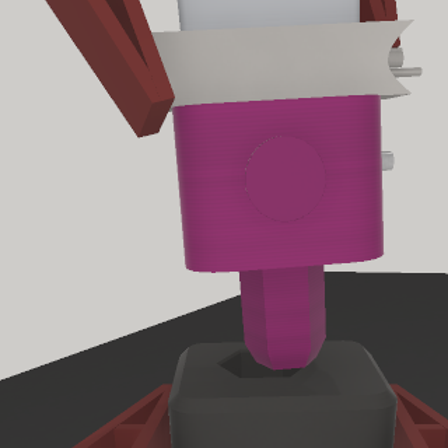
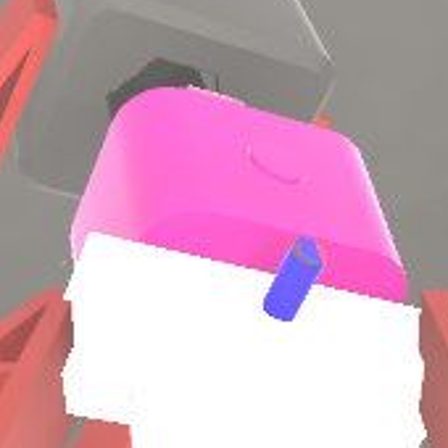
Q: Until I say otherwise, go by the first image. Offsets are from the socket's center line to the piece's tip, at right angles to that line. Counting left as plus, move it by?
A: 5 mm
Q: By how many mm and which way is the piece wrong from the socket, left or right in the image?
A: 5 mm right
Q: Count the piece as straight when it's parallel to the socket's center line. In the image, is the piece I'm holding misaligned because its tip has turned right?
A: Yes
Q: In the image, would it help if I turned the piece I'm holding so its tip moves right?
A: No
